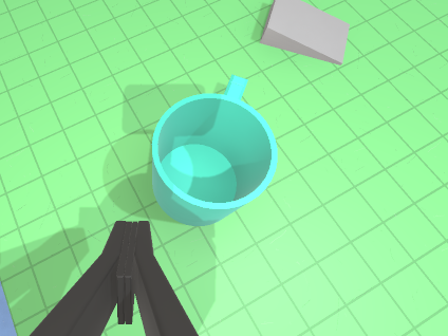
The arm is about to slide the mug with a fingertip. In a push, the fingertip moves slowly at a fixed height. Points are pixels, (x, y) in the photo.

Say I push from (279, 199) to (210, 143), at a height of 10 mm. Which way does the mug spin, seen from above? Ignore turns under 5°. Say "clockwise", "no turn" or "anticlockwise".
anticlockwise
